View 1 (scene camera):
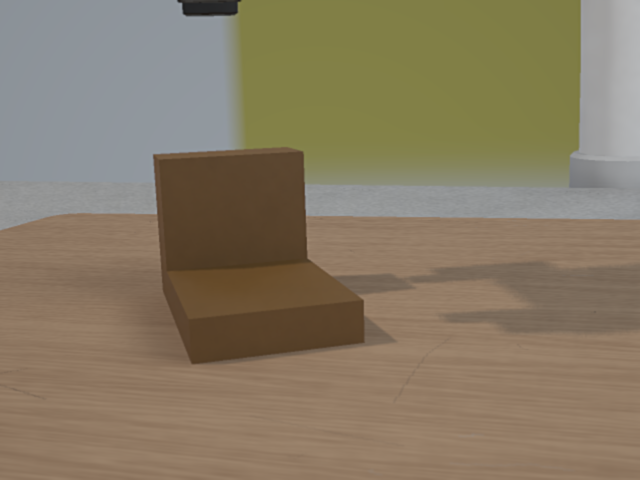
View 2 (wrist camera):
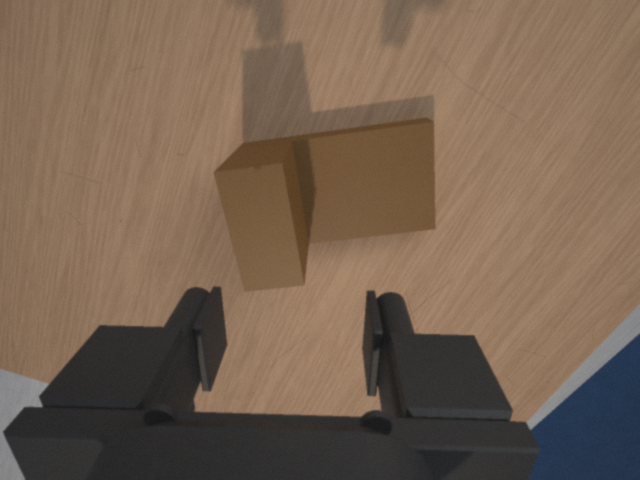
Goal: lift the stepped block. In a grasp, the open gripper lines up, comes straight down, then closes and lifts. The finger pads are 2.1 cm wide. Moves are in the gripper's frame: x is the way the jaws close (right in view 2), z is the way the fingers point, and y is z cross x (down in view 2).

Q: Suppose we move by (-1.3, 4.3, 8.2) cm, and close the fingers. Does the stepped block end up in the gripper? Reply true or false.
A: false

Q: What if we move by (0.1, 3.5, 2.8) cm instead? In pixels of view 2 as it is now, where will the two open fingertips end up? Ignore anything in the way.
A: (252, 346) and (353, 349)

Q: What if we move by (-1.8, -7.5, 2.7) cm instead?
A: (156, 25) and (305, 28)

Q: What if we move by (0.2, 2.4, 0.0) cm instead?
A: (239, 378) and (367, 382)

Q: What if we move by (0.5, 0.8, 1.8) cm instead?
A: (255, 303) and (373, 306)
